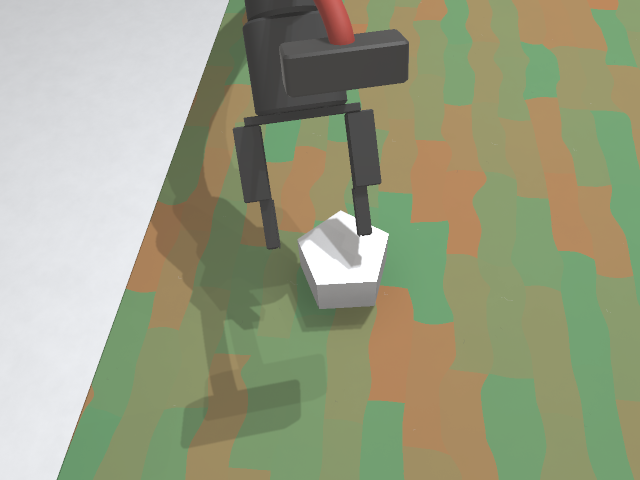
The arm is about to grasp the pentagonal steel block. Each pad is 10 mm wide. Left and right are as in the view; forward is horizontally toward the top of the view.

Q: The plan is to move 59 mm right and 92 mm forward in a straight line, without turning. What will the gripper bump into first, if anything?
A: Nothing
